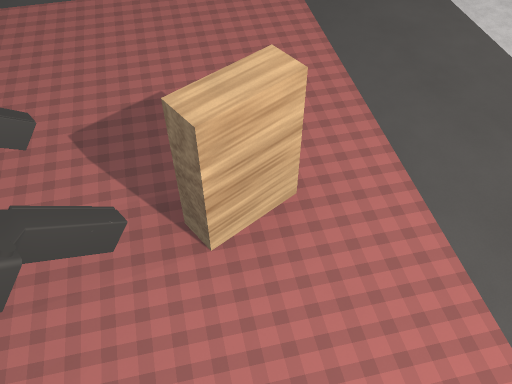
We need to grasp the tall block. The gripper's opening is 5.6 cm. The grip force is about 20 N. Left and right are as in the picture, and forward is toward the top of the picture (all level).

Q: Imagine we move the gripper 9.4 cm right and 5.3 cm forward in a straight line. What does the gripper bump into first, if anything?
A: The tall block
